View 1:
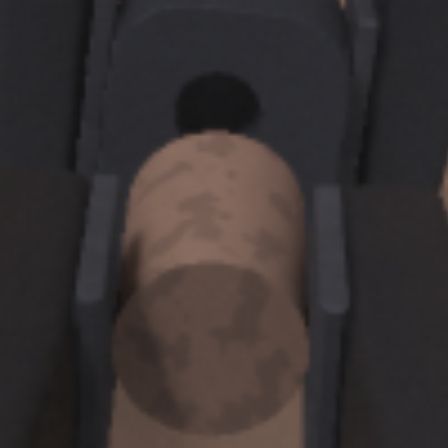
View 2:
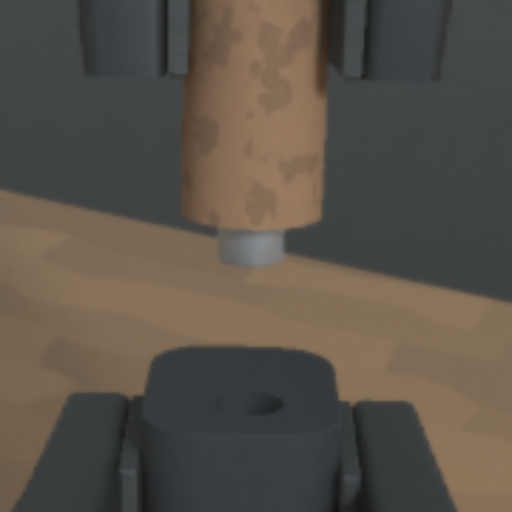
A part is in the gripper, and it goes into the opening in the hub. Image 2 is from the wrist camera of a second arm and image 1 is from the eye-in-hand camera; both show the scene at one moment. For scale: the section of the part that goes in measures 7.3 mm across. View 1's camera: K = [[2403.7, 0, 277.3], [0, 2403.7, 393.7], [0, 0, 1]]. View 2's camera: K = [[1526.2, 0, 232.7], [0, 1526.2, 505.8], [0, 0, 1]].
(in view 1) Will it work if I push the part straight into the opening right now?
Yes. It's lined up and straight, so push it straight in.
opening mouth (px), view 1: (217, 113)
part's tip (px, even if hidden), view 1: (217, 189)
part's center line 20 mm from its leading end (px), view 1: (212, 292)
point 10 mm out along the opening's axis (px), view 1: (215, 156)
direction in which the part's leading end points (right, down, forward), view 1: [0.00, -0.49, 0.87]
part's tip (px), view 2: (250, 259)
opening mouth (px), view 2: (248, 403)
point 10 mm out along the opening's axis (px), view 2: (250, 319)
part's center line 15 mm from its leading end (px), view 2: (254, 123)
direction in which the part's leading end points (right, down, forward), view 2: [-0.03, 0.92, 0.39]
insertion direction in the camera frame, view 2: [-0.03, 0.92, 0.39]
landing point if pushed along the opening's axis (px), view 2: (245, 402)
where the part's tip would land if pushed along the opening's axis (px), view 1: (220, 114)
